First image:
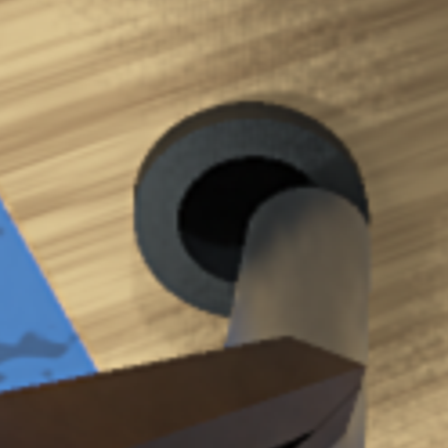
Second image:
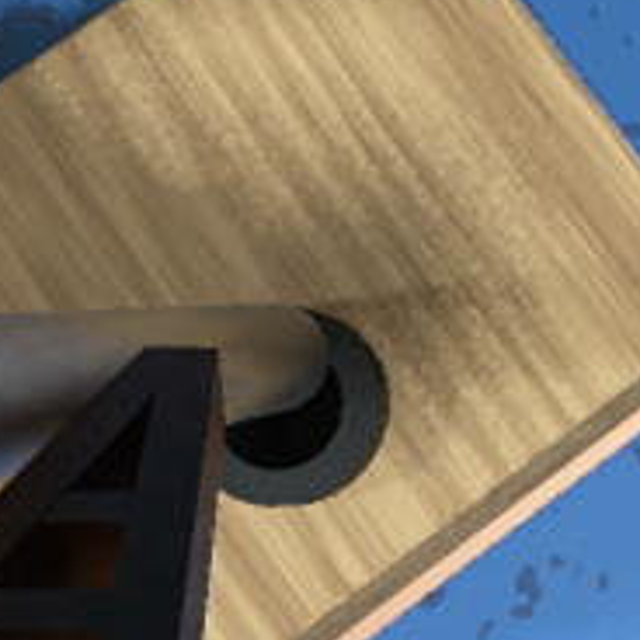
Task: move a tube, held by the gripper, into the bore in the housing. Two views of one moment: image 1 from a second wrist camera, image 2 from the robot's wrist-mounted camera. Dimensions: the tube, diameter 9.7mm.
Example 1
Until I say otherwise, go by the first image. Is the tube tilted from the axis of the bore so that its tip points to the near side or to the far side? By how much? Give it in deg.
Far side, 3.0 deg

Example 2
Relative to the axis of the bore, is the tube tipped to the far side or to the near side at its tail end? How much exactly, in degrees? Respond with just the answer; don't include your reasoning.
Near side, 3.0 deg

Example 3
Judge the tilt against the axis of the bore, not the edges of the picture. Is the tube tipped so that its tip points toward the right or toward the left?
Its tip points toward the right.

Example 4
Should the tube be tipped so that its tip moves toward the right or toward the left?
Its tip should move toward the left.

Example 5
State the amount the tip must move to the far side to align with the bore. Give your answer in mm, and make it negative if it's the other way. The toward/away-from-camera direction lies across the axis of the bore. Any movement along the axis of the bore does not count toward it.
-2

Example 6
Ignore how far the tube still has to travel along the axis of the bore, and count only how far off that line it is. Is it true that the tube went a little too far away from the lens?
Yes

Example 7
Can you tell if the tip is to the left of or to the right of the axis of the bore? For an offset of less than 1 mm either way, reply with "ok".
Right

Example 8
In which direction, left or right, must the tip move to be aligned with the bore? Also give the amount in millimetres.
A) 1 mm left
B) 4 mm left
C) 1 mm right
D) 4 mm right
B
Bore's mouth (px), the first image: (254, 221)
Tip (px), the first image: (309, 242)
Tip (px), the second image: (275, 356)
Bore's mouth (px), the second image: (279, 405)
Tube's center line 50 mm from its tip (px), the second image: (23, 391)
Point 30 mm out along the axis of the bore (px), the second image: (161, 388)
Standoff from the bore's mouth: 2 mm
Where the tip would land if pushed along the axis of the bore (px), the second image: (281, 358)
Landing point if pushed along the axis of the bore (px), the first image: (307, 233)

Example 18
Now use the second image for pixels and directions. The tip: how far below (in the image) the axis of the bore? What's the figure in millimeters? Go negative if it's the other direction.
-4

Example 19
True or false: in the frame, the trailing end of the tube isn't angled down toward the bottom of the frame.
False
